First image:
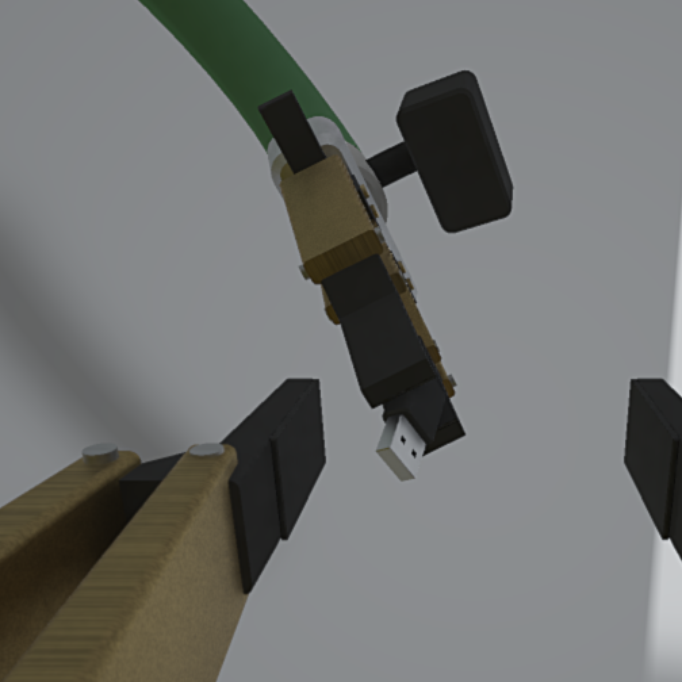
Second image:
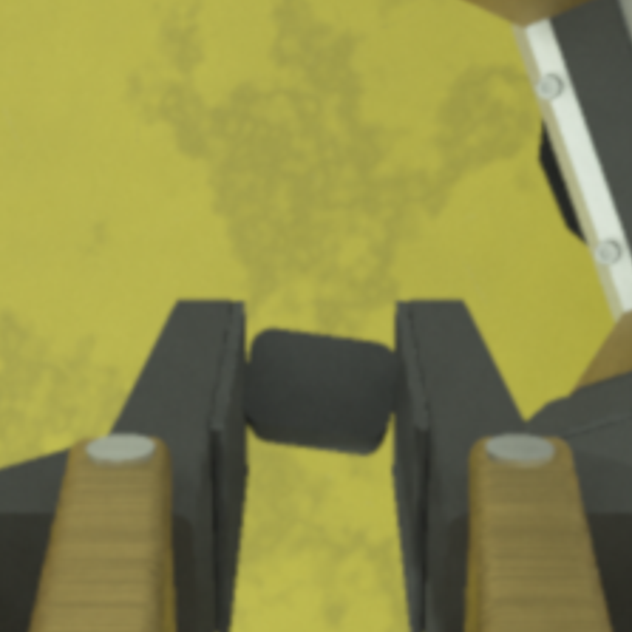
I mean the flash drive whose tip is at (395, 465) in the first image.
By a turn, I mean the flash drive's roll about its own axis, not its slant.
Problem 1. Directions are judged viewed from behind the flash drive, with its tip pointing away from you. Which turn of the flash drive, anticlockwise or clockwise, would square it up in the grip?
anticlockwise

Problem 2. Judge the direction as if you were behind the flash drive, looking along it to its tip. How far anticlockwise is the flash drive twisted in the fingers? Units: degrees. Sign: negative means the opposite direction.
-8

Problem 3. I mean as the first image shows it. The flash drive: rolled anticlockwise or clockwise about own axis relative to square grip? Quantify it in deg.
anticlockwise, 8°

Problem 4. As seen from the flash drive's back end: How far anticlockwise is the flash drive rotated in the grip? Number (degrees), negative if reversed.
-8
